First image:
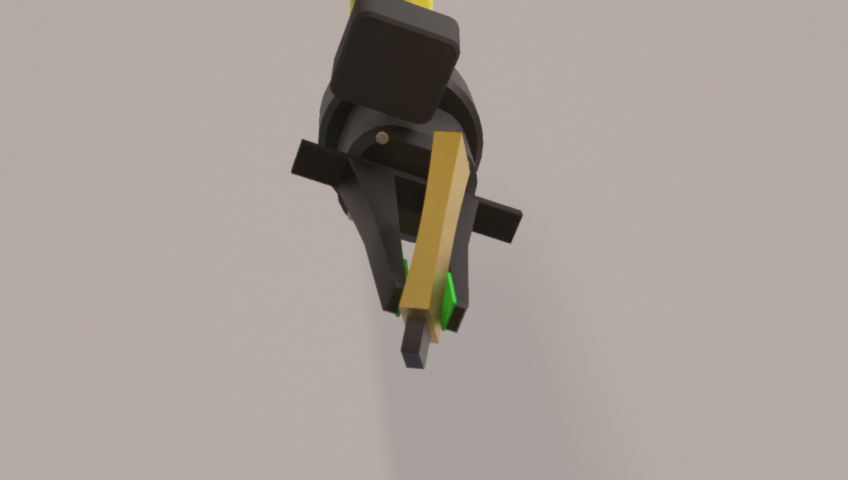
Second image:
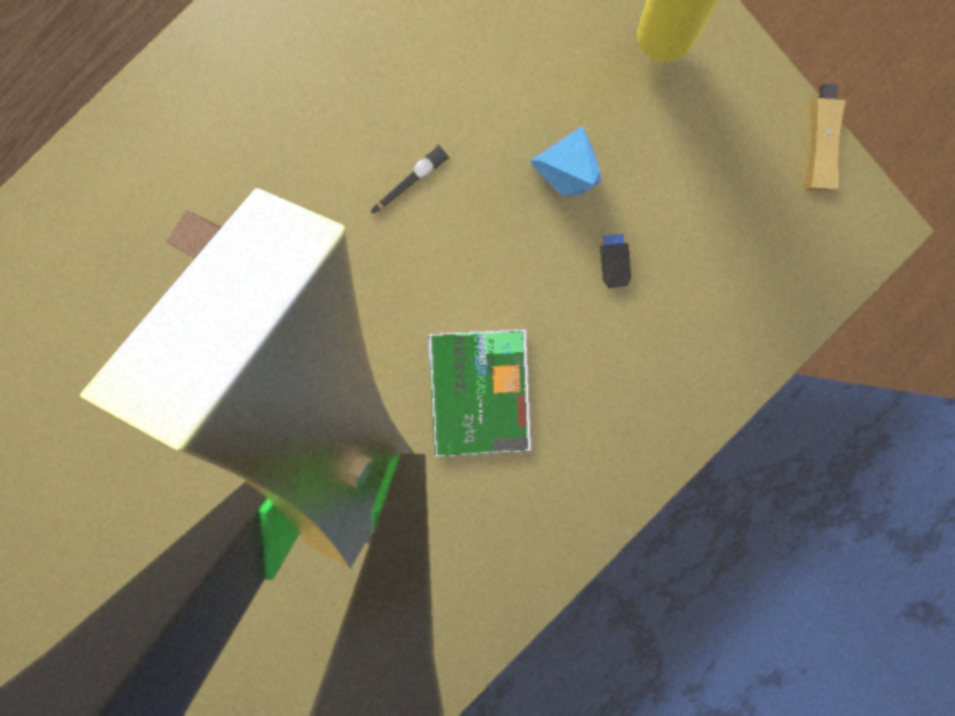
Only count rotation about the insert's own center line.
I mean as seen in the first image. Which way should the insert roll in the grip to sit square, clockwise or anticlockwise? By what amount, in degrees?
clockwise, 27.2°

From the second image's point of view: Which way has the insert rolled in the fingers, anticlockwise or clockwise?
clockwise

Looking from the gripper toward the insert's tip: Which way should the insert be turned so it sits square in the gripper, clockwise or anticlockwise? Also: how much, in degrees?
anticlockwise, 27.2°

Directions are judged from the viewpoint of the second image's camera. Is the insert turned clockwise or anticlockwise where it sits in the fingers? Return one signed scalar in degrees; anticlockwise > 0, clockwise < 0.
-27.2
